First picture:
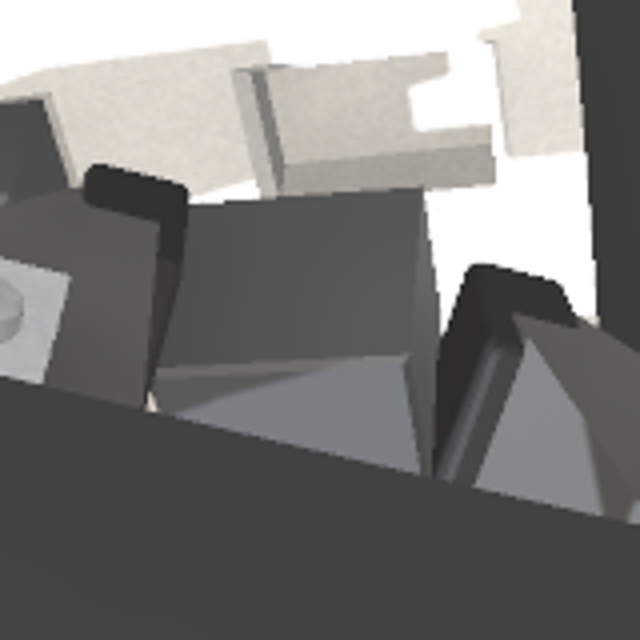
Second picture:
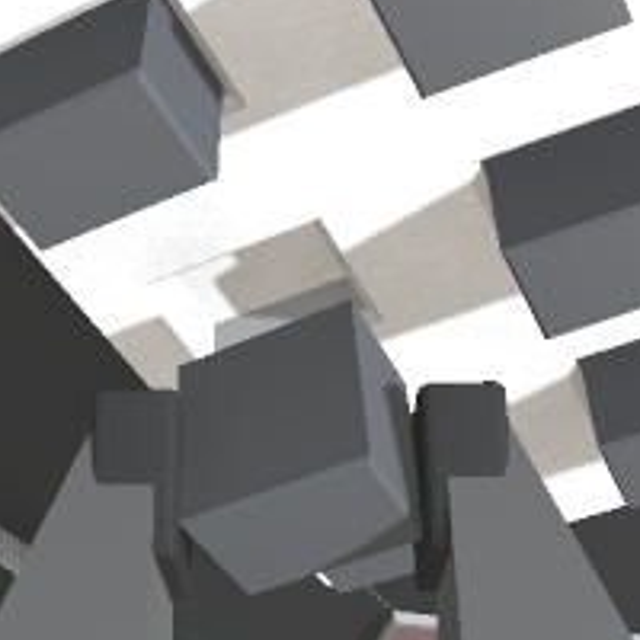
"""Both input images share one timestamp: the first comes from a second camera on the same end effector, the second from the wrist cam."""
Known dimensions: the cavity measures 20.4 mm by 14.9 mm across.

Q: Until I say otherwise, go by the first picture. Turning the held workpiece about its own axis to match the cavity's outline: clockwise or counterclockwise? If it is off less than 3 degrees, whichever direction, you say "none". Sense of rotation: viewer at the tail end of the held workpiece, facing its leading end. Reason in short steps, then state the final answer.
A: Across its leading end, its midline runs from (211, 264) to (427, 250)
Matched to the cavity, that would run from (211, 265) to (427, 250)
So it's rolled about 0°
=> none
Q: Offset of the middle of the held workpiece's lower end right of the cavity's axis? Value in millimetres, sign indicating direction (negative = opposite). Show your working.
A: Leading end at (317, 257), cavity at (376, 138)
Gap along the axis ≈ 13.7 mm
Pushed straight in, it lands at (325, 162)
Its miss has a component of 49.6 px left
Scale that way ≈ 11.18 px/mm
Offset = 49.6 / 11.18 = 4.4 mm
=> -4.4
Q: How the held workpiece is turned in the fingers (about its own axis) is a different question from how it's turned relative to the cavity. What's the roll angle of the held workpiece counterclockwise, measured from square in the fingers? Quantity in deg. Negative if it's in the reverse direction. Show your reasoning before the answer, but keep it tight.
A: Across its leading end, its midline runs from (211, 264) to (427, 250)
Square in the fingers, that would run from (211, 228) to (422, 287)
So it's rolled about 25° counterclockwise
=> 25
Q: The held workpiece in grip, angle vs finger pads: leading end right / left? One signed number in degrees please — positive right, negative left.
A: 2
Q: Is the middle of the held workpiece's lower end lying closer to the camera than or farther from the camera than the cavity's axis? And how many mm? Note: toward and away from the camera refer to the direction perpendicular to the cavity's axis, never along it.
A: Farther, 3.0 mm
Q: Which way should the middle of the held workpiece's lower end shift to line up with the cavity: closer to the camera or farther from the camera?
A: Closer
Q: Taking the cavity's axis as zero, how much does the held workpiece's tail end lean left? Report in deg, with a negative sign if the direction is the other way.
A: 3
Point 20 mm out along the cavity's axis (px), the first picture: (370, 282)
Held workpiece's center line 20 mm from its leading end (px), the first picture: (291, 428)
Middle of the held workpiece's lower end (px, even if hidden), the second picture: (292, 371)
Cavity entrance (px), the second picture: (260, 305)
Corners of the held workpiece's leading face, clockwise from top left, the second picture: (184, 364), (347, 300), (398, 378), (243, 435)
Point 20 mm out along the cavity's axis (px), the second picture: (259, 444)
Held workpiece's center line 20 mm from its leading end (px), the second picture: (304, 527)
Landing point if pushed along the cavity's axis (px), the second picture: (291, 279)
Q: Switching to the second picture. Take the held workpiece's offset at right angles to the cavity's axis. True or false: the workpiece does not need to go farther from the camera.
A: False
